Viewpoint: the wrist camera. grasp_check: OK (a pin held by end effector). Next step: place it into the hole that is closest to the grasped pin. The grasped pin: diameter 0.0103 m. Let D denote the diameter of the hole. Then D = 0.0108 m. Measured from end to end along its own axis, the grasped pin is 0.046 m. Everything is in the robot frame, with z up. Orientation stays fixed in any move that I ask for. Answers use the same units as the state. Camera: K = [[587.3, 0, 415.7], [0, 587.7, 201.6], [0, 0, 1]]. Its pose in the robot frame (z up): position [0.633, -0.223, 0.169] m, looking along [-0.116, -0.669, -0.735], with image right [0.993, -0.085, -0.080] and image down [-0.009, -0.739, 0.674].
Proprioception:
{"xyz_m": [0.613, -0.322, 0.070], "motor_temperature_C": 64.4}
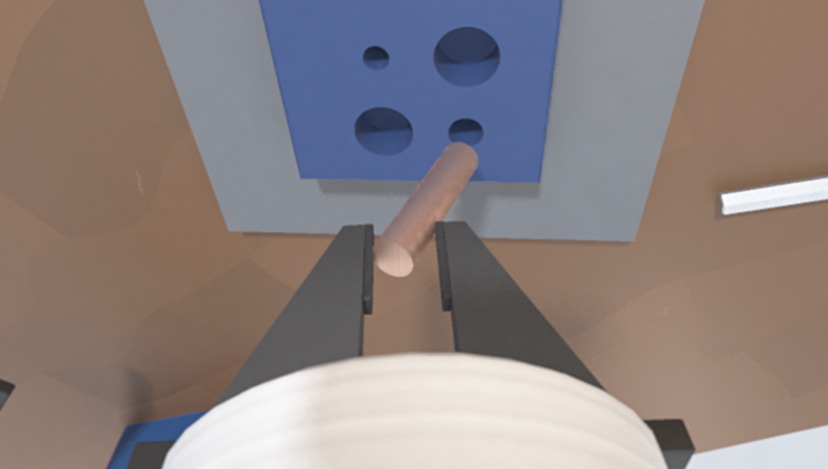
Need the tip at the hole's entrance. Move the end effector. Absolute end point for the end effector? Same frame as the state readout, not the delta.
[0.614, -0.323, 0.056]
